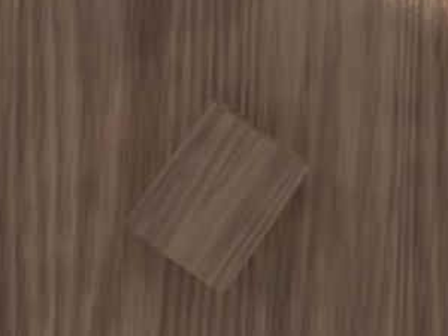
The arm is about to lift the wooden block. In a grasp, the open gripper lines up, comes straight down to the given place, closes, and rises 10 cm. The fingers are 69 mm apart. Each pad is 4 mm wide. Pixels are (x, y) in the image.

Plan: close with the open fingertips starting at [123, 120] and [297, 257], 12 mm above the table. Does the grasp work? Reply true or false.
true
